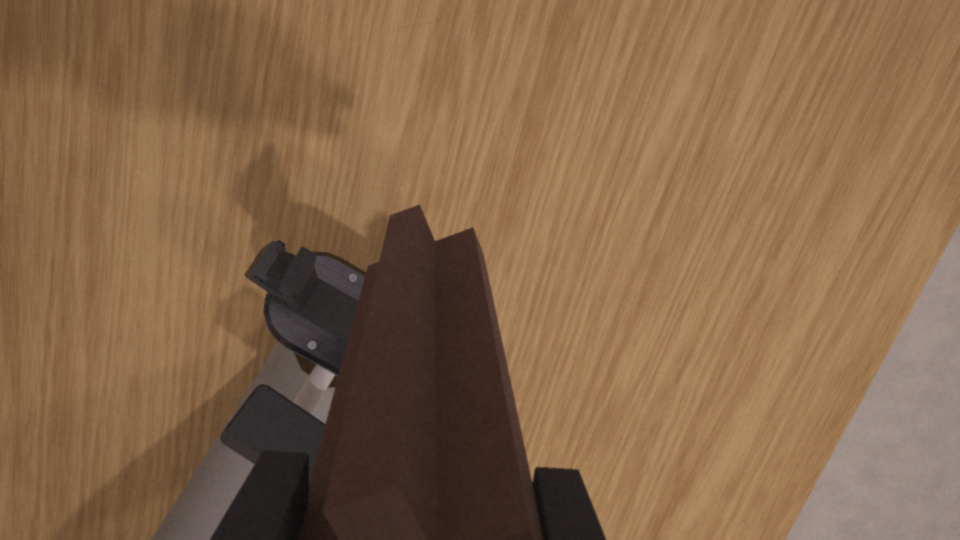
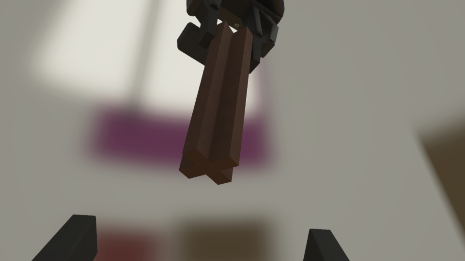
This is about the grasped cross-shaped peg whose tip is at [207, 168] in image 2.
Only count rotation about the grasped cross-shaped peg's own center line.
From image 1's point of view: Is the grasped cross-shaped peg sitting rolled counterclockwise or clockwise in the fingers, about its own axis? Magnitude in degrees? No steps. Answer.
counterclockwise, 25°
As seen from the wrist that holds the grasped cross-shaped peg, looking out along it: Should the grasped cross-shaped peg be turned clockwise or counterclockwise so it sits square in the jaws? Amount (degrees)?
clockwise, 25°
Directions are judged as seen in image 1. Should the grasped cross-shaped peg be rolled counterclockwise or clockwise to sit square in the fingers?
clockwise
